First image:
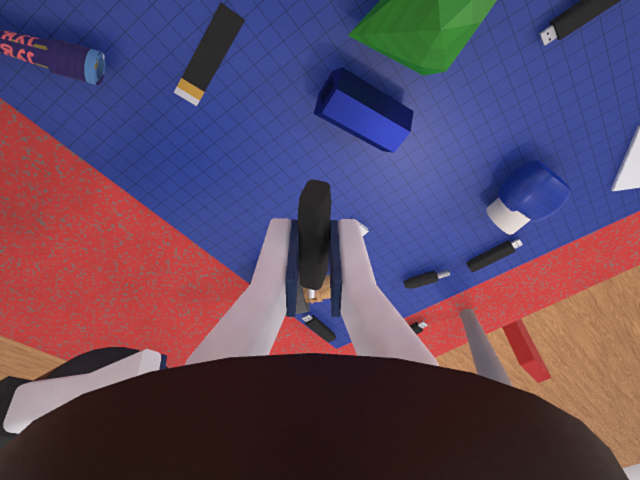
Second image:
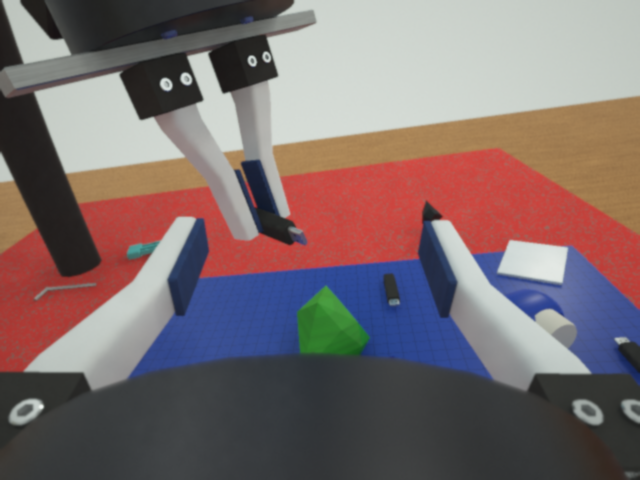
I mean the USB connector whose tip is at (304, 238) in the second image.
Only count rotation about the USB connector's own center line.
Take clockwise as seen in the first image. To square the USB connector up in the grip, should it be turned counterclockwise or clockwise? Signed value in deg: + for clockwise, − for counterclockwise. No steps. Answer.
-17
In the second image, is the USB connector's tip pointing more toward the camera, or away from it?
Toward
